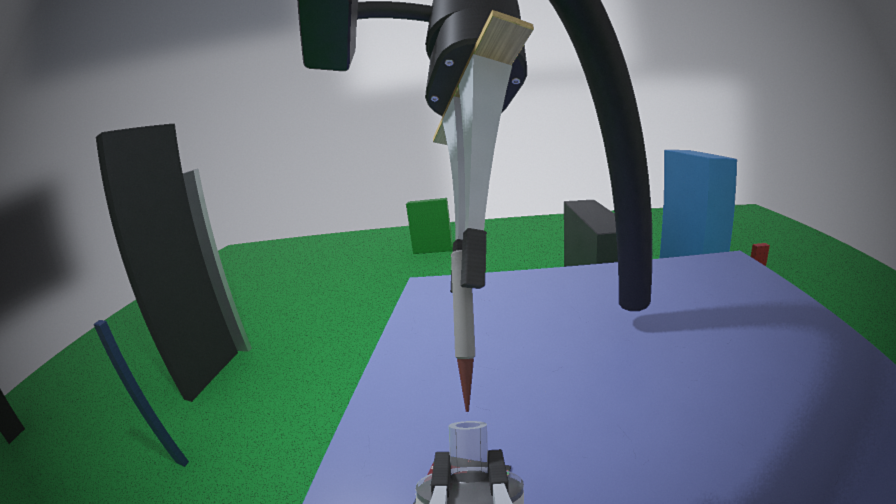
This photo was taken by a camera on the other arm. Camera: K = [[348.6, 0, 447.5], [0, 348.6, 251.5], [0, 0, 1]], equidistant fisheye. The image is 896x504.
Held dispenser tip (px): (467, 411)
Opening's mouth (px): (467, 425)
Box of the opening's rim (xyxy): [455, 422, 480, 427]
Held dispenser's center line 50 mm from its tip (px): (463, 305)
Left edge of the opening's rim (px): (455, 425)
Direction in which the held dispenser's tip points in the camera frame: [0.03, 0.96, -0.27]
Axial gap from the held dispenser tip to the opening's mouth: 6.5 mm
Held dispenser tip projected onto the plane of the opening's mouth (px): (467, 425)
